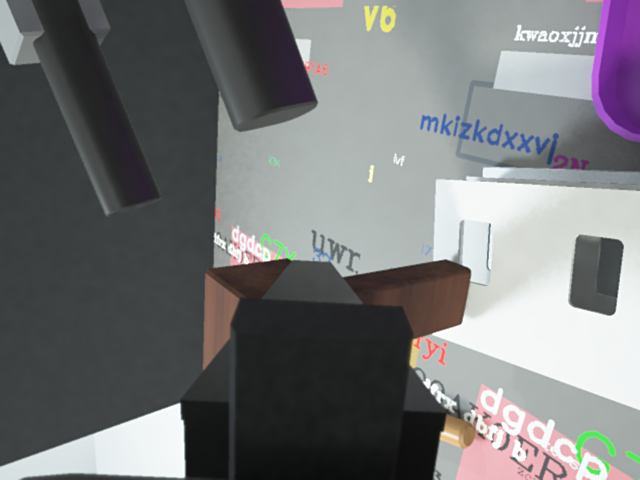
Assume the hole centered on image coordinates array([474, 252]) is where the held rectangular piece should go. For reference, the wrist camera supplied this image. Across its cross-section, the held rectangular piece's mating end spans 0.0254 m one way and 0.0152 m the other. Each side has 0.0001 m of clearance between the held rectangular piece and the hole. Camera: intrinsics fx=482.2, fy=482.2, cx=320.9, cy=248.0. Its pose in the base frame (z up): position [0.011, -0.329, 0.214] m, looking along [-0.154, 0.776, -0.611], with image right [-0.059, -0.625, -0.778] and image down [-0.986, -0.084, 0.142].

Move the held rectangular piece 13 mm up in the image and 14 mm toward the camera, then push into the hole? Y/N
No. Tilt the held rectangular piece's tail end 3° down in the image, pivoting on its tip. Turn it 7° counterclockwise, as seen from its tail end. Then make that move, and slide it straight in.

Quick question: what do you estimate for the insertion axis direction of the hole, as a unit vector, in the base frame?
[0.00, 0.00, -1.00]

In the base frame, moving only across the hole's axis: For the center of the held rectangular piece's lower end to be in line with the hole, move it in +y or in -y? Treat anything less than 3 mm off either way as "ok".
-y

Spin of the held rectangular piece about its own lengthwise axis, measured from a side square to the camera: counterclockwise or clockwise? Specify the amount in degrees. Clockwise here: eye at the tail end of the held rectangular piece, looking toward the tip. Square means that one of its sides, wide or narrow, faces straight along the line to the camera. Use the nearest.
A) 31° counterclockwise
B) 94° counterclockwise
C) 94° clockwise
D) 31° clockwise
D

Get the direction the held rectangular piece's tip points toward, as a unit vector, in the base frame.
[-0.04, -0.03, -1.00]

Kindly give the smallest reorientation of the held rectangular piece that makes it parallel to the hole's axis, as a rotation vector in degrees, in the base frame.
[2, -2, 0]

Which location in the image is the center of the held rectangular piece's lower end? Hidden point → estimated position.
(453,291)

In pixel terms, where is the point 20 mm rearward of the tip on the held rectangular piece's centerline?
(421,299)

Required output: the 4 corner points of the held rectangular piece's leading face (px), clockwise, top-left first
(445,260), (471,270), (461,323), (436,311)

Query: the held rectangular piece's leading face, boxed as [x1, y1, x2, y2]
[436, 260, 471, 323]

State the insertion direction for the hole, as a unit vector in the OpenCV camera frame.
[0.78, -0.14, 0.61]

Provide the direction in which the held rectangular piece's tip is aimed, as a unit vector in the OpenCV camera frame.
[0.80, -0.10, 0.60]

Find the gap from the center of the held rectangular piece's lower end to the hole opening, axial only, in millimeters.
3

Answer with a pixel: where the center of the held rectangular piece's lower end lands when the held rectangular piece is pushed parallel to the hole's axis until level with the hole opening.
(457,290)

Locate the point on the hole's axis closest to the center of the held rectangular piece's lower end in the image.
(469,253)
